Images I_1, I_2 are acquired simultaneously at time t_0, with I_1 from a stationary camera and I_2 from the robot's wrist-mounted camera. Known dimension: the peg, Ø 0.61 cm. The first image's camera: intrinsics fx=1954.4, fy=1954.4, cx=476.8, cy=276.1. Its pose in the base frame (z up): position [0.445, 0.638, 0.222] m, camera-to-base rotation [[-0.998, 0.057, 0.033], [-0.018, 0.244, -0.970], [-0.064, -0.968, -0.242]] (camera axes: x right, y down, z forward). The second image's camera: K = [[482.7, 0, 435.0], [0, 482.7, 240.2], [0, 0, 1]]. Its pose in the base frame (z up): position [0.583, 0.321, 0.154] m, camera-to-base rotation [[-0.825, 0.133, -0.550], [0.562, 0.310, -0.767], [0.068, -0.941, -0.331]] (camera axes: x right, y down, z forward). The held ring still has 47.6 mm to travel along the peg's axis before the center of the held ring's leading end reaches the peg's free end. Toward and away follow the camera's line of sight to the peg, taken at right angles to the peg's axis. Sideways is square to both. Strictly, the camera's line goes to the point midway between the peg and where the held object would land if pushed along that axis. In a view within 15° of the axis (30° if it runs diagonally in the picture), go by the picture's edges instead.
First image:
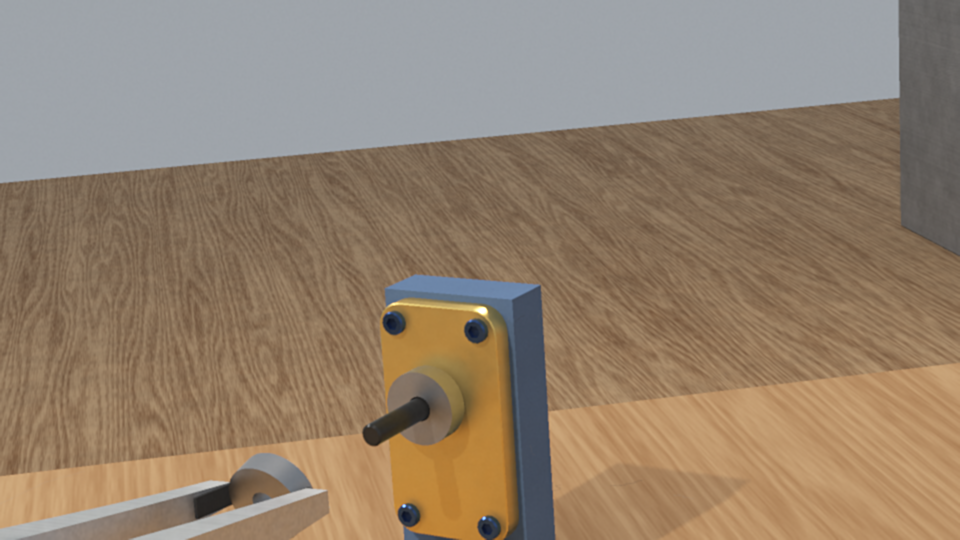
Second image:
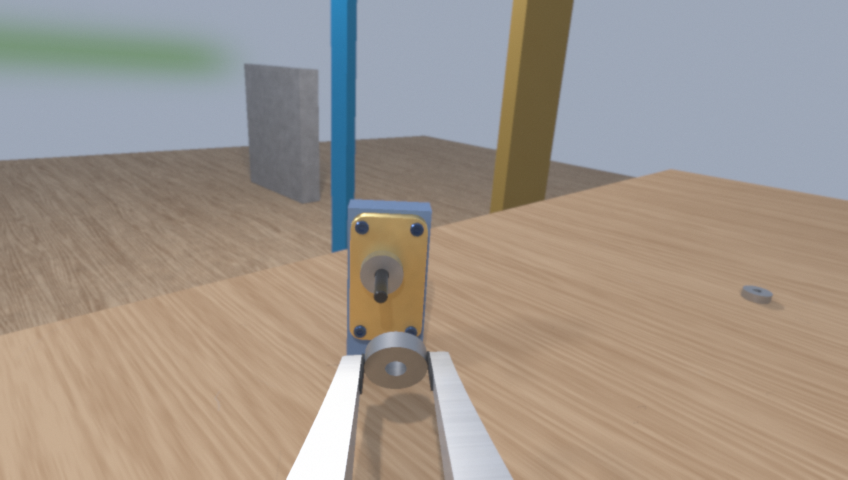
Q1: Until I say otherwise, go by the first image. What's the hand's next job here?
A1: Tilt the held ring's tail end 13° up in the image and 9° toward the camera, pivoting on its leading end. Shift the held ring 7 mm away from the camera. Then guide it straight on.
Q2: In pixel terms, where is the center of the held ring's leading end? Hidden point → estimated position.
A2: (281, 488)
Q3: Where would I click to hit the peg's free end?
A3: (370, 436)
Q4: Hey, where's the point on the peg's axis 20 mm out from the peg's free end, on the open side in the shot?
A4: (326, 460)
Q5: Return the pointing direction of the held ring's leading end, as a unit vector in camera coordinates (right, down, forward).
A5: [0.48, -0.49, 0.73]
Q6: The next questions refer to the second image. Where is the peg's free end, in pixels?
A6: (380, 297)
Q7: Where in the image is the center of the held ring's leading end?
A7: (396, 352)
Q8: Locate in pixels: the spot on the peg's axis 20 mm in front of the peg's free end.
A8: (379, 320)
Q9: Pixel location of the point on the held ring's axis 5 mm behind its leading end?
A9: (395, 364)
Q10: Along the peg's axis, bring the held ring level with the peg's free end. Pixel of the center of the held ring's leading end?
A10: (395, 291)
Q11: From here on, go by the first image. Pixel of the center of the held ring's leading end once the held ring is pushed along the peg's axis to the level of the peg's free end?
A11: (389, 427)
